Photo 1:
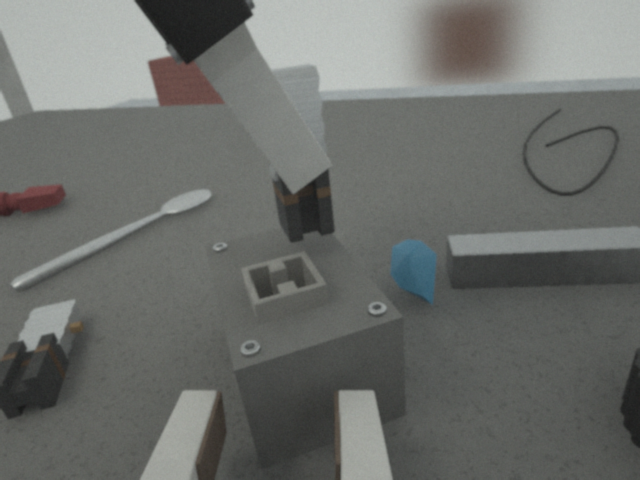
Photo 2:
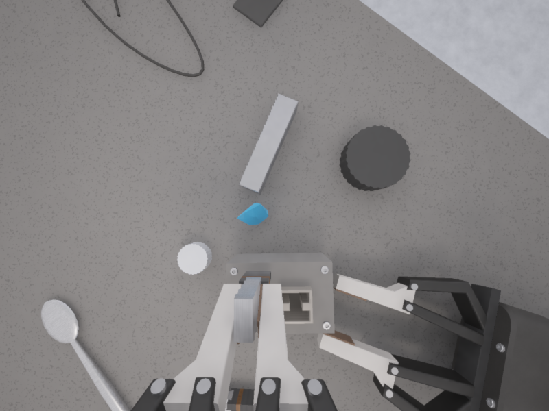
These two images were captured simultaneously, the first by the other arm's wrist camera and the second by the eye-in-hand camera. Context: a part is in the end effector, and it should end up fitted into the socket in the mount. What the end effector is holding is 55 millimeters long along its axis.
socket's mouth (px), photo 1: (281, 275)
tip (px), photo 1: (306, 229)
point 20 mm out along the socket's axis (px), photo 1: (271, 217)
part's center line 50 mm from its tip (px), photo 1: (287, 86)
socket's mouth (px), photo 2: (296, 307)
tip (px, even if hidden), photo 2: (258, 283)
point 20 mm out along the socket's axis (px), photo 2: (298, 321)
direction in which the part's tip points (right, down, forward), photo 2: [0.05, 0.06, 1.00]
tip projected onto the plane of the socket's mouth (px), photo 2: (258, 283)
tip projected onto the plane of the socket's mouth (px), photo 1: (306, 231)

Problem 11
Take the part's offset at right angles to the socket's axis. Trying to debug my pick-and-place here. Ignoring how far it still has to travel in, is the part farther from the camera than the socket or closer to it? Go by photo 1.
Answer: Farther

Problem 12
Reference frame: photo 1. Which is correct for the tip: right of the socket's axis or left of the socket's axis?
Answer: right

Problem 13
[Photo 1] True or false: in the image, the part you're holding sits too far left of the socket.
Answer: False

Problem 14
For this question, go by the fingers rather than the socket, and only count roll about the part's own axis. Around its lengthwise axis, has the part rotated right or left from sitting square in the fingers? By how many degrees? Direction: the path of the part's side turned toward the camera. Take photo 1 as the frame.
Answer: 0 deg
